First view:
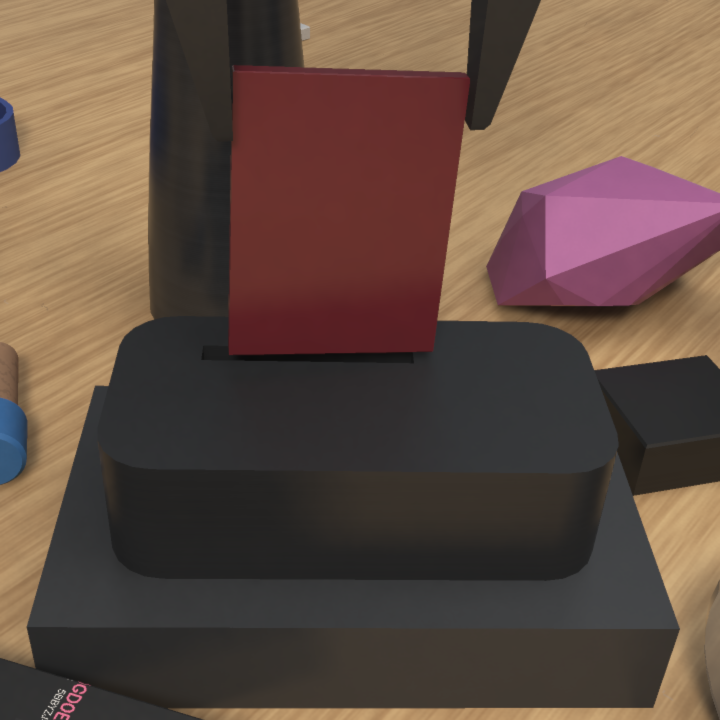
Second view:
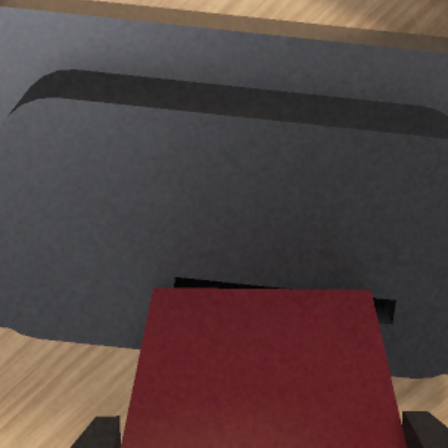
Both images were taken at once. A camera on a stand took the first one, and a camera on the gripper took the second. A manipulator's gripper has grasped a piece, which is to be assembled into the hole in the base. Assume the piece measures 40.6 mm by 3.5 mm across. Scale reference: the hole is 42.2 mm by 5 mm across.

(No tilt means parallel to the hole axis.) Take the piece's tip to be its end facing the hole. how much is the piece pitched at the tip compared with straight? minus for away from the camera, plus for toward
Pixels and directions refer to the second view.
+3°
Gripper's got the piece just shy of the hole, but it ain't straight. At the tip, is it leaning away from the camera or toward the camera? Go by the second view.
Toward
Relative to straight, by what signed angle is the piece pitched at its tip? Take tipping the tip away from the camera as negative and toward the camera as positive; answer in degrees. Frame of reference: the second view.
+3°
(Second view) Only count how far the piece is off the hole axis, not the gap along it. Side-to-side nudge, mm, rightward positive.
4.1 mm
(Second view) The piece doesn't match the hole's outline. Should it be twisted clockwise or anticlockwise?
clockwise
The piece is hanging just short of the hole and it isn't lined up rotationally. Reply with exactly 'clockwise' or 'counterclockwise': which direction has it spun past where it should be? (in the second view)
counterclockwise
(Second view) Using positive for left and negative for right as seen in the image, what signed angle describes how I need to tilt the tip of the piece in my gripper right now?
3°
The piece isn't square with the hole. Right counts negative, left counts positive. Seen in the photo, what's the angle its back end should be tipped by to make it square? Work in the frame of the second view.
-3°
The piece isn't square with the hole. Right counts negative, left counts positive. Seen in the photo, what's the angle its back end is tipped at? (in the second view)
3°
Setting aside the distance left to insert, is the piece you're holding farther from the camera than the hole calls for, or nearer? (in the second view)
Nearer
